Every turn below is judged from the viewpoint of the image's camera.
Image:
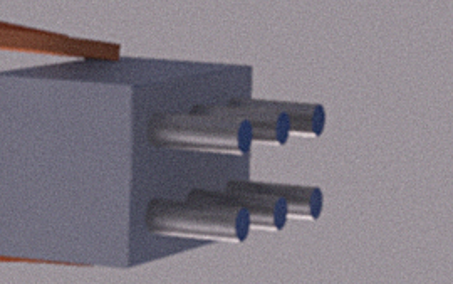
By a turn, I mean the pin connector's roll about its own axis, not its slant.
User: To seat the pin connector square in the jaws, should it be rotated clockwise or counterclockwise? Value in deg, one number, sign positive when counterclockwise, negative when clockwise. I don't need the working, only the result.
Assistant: -8
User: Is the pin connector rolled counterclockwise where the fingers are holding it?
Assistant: yes
